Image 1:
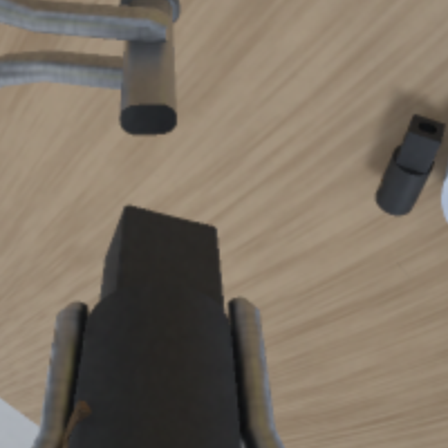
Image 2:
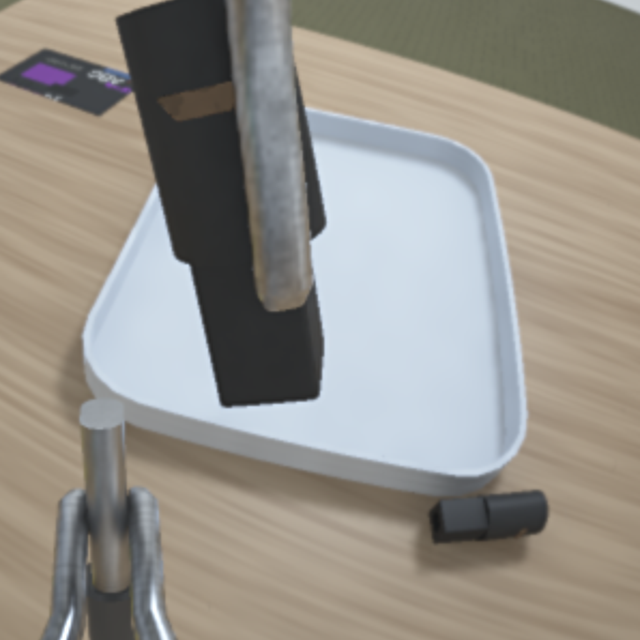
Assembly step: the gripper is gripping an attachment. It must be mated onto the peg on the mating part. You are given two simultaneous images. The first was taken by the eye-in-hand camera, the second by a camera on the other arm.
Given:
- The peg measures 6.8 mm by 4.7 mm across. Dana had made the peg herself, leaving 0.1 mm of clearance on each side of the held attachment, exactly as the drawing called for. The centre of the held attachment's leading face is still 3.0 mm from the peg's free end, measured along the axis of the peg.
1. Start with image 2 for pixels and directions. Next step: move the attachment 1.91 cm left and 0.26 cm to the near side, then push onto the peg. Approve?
No. Swing the attachment's rear end 11° right, pivoting on its leading end. Turn it 20° counterclockwise, as seen from its rear end. Then make that move, and guide it straight on.
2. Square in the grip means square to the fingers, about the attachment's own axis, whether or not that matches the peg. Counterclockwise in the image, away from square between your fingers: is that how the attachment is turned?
No
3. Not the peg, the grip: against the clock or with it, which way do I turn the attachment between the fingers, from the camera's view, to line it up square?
against
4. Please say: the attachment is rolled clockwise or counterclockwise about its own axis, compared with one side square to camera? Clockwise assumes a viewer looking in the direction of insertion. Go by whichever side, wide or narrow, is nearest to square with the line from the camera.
clockwise
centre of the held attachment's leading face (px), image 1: (160, 244)
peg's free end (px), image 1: (148, 120)
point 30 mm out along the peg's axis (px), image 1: (144, 340)
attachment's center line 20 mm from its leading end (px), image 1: (157, 356)
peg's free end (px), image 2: (101, 413)
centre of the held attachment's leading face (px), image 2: (275, 374)
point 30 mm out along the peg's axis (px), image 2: (85, 137)
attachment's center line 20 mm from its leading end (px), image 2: (242, 203)
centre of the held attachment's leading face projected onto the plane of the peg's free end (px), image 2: (274, 398)
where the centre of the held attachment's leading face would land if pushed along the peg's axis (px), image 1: (159, 227)
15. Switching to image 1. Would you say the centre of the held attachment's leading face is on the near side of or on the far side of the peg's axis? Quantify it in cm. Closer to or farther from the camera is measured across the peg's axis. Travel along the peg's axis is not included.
far side, 1.92 cm
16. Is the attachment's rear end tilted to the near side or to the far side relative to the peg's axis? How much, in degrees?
near side, 11°
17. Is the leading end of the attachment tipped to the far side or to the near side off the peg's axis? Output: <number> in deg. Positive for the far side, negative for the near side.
+11
